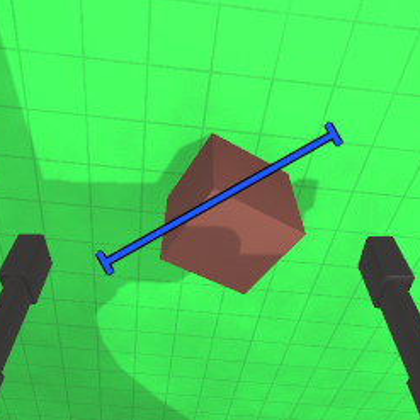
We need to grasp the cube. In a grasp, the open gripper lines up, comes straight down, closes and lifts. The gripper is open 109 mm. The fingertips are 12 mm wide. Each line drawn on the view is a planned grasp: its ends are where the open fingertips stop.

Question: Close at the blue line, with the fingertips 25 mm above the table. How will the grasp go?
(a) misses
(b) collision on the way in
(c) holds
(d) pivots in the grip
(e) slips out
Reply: c
